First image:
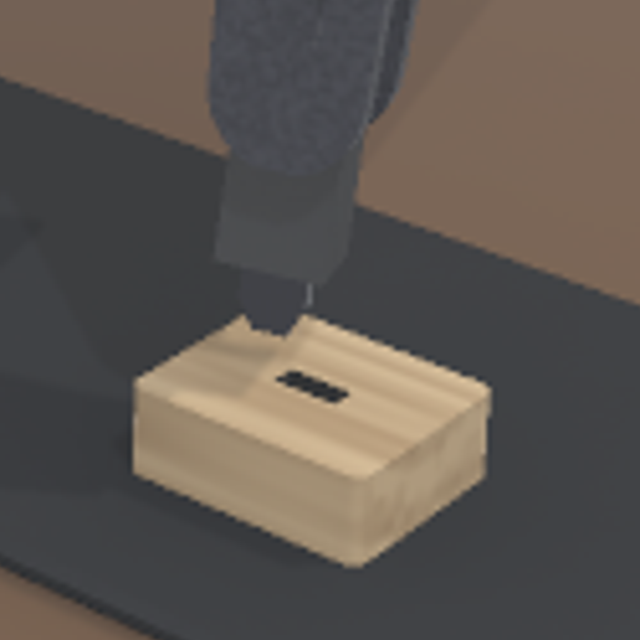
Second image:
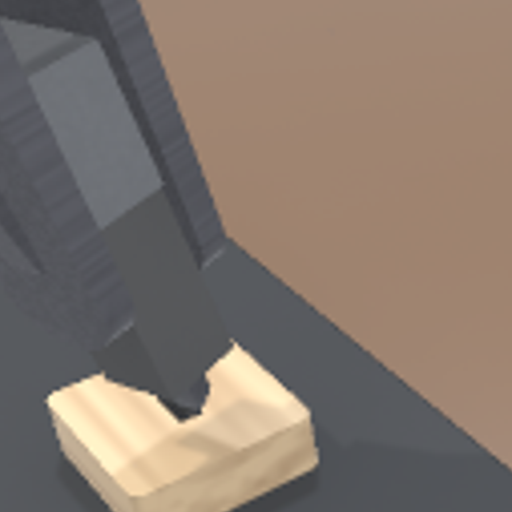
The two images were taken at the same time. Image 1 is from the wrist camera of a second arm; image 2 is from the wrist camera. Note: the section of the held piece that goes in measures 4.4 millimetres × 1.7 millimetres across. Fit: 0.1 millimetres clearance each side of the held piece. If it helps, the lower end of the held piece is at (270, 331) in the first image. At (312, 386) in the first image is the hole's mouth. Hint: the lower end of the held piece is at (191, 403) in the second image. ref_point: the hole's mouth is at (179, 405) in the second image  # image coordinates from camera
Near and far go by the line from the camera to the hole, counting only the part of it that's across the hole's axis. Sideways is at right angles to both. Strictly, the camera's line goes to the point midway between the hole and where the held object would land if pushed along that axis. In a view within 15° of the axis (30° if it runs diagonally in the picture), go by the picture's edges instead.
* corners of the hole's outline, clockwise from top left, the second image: (155, 398), (178, 388), (203, 413), (179, 423)

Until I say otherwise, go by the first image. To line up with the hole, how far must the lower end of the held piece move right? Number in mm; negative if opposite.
2.9

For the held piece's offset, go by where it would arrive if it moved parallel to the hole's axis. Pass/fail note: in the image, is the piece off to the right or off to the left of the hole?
Off to the left
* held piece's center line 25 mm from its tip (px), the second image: (71, 167)
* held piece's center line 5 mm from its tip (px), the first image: (281, 255)
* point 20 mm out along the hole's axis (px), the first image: (328, 88)

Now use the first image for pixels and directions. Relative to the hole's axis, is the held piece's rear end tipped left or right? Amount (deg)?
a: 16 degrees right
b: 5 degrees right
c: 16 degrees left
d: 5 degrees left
b

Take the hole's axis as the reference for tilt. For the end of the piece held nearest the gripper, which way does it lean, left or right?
right
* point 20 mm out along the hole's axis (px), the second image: (130, 213)
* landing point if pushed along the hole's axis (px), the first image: (268, 367)

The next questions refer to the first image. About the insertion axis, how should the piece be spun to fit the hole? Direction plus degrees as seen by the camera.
CW 20°

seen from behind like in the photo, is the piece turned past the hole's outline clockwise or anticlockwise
anticlockwise
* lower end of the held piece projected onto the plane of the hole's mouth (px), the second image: (197, 425)
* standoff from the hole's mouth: 2.5 mm

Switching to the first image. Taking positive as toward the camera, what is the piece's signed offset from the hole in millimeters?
-2.1 mm

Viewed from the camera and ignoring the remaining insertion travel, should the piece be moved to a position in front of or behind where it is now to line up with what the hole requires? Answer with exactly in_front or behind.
in_front

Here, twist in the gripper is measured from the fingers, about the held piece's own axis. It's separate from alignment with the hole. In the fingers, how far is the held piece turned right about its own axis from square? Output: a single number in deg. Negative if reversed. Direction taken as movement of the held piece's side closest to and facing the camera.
0
